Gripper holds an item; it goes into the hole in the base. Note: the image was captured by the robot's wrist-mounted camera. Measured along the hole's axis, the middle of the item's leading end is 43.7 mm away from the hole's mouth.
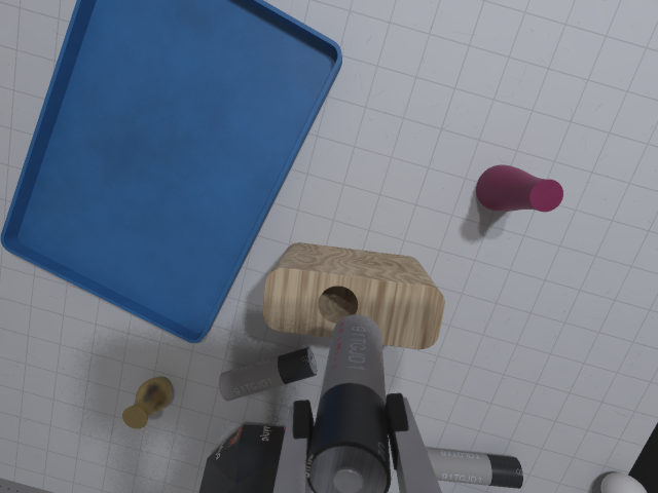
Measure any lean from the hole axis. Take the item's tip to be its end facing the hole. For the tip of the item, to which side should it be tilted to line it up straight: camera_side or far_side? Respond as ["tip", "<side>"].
["tip", "far_side"]

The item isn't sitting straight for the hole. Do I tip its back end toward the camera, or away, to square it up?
Toward

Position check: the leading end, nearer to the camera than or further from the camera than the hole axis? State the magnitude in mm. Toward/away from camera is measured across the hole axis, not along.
nearer, 3.1 mm

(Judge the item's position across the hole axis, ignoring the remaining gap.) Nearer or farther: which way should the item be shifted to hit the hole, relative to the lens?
Farther

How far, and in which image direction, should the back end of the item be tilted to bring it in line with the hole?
3° to the right

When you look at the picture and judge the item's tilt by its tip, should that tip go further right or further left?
The tip should go further left.
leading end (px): (357, 336)
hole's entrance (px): (337, 304)
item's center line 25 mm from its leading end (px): (354, 370)
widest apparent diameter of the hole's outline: 40 px
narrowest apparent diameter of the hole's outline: 37 px
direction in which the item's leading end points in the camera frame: [0.11, -0.26, 0.96]
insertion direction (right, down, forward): [0.05, -0.22, 0.97]
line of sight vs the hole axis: 22°
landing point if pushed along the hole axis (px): (355, 299)
